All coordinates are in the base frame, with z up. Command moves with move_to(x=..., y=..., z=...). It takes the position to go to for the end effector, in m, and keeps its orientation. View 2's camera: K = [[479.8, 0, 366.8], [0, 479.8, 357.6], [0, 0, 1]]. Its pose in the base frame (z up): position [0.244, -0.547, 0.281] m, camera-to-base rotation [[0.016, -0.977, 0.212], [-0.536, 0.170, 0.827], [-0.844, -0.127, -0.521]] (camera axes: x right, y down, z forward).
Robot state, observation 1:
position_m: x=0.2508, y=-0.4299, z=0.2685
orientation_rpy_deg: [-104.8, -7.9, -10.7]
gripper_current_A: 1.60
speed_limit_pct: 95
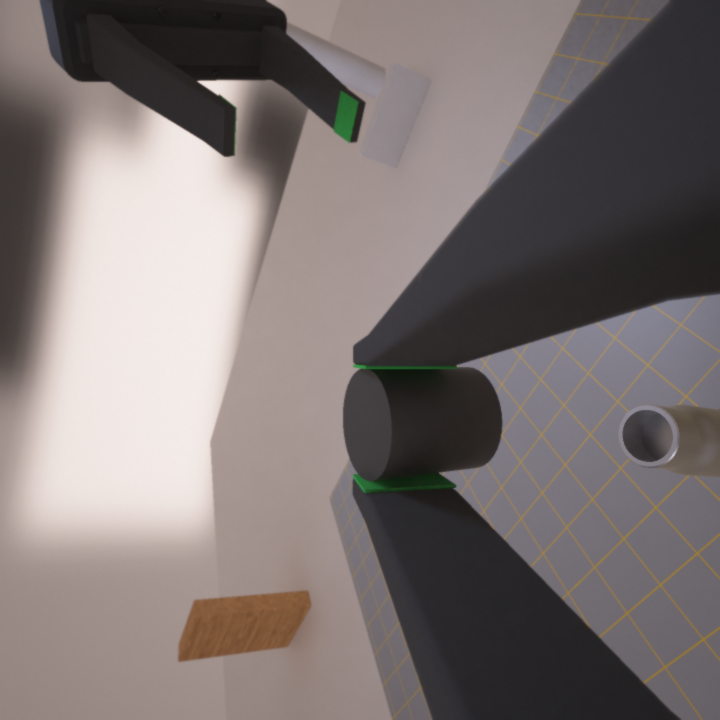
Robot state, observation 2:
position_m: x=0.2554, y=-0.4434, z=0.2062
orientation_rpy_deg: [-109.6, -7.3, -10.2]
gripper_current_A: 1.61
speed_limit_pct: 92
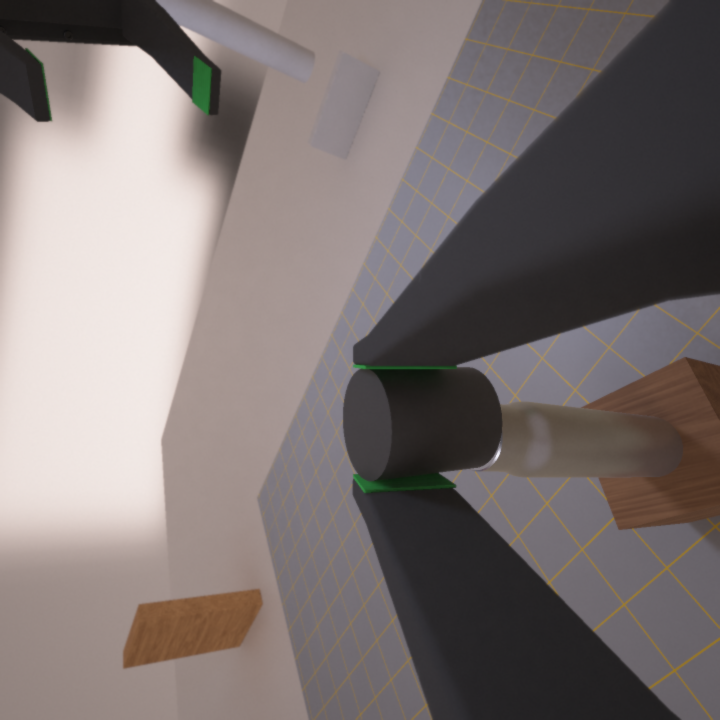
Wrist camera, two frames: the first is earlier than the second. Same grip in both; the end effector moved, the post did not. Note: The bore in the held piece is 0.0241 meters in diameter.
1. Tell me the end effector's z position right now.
0.2062 m
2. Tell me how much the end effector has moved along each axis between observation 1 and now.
x=0.0046, y=-0.0135, z=-0.0623
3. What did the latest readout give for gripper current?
1.61 A
